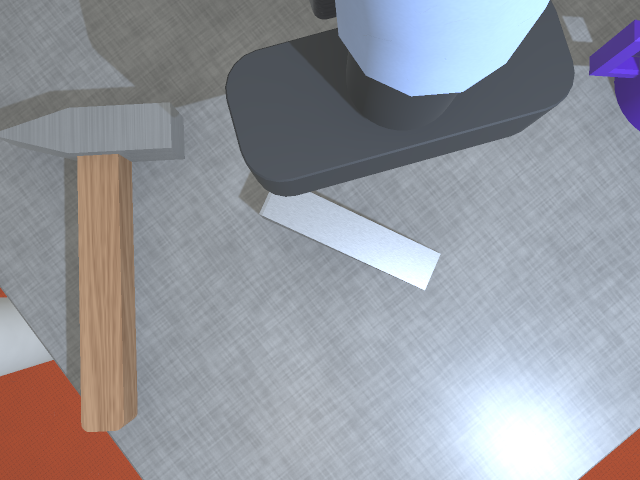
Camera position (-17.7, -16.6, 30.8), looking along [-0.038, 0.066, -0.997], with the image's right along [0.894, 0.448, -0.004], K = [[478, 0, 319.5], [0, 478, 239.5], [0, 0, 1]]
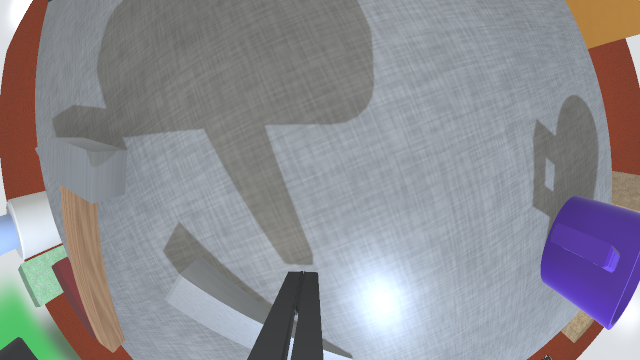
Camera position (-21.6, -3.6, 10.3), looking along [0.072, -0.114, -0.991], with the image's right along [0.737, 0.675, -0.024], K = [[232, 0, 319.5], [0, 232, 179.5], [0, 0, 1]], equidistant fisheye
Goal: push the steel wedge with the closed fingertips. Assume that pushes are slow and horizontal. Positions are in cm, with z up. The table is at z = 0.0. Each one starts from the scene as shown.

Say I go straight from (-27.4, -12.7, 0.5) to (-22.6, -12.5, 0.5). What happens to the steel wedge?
It slides along with almost no turn.

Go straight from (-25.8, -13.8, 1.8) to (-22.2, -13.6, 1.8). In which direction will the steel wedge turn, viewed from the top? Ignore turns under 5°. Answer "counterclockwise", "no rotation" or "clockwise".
no rotation

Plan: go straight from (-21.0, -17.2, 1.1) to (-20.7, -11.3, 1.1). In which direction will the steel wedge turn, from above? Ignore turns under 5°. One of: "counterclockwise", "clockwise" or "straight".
clockwise

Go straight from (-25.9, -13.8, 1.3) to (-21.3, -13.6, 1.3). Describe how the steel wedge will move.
It slides along with almost no turn.
